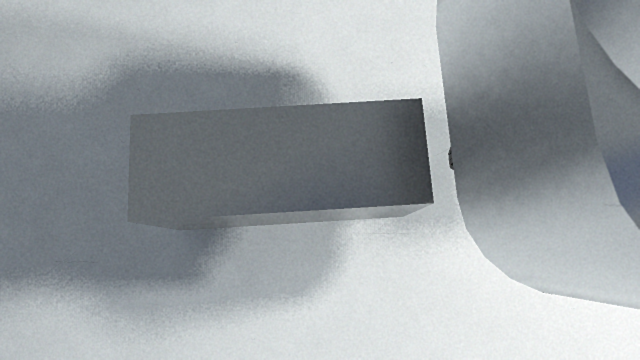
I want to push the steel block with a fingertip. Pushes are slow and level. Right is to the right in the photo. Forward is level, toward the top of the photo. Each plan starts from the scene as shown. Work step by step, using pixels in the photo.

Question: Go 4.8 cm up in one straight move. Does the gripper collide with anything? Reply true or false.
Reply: Path of the gripper's tip: (462, 159) to (514, 126)
Height above the table: 3.2 cm to 8.0 cm
Nothing is in the way.
Answer: false

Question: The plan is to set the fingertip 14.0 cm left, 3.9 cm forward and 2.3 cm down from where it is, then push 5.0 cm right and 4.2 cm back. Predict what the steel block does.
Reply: Center of mass: (285, 172)
Path: (175, 97) to (268, 176)
Looking along the push, its line passes 0.5 cm right of the center of mass.
Pushing on the right turns it counterclockwise.
Answer: It slides, and turns counterclockwise by about 35° (seen from above).

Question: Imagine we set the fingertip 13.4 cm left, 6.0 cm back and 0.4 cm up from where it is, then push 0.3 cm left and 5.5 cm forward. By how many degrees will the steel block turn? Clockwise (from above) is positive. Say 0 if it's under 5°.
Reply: Center of mass: (285, 172)
Path: (151, 298) to (153, 168)
Looking along the push, its line passes 5.7 cm left of the center of mass.
Pushing on the left turns it clockwise.
Answer: 26
